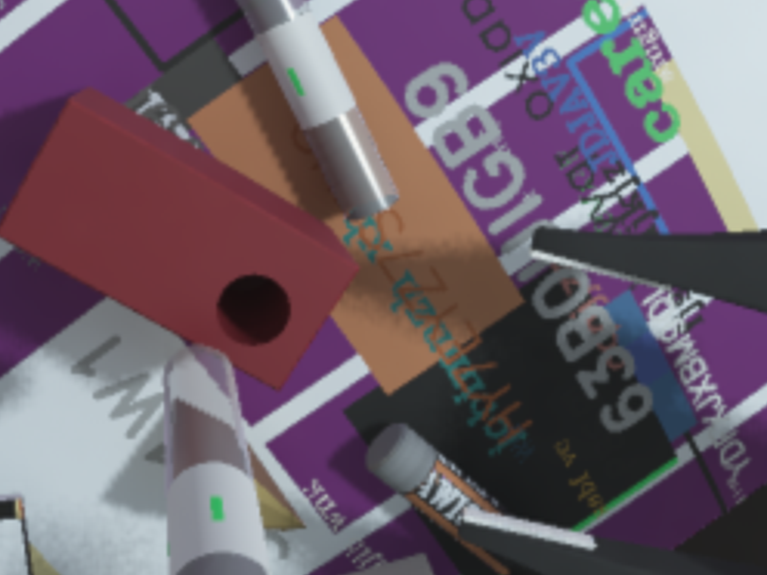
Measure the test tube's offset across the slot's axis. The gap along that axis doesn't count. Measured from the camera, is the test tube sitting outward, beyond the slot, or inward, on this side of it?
Outward

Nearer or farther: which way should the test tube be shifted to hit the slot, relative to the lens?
Nearer

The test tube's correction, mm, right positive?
13.7 mm

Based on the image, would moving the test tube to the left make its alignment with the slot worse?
Yes

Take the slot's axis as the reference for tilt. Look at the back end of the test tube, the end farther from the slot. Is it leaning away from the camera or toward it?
Away

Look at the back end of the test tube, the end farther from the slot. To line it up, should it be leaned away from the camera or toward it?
Toward it
